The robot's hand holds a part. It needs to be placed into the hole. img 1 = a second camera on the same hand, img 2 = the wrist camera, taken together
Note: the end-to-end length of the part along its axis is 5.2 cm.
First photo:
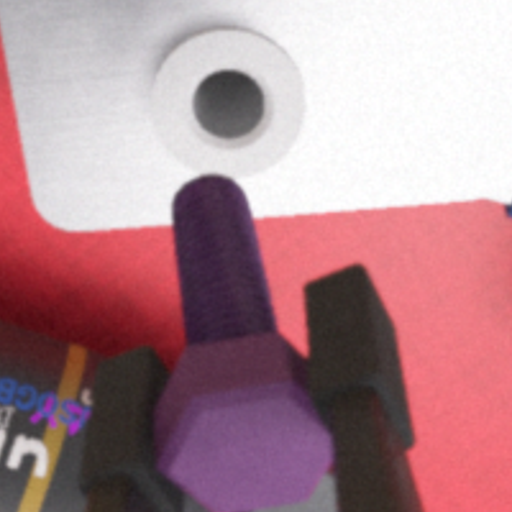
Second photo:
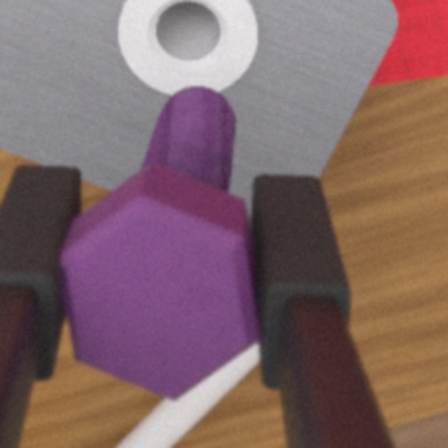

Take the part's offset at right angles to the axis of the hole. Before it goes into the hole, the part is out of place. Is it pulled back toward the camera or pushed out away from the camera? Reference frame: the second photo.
Pulled back
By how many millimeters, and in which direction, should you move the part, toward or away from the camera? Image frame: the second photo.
1.9 mm away from the camera
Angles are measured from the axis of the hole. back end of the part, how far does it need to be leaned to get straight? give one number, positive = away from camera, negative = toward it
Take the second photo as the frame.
+11°
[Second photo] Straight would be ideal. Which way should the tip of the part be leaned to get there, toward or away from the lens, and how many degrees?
Toward the lens, 11°
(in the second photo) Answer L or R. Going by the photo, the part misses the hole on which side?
R
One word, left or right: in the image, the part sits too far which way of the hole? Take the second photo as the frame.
right
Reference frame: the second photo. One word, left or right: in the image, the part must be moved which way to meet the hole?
left
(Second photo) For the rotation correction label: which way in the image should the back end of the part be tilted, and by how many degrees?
Right, 3°
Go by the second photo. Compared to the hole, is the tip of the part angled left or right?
Right.
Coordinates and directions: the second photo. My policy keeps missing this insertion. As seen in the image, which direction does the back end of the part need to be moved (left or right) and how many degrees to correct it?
Right, 3 degrees
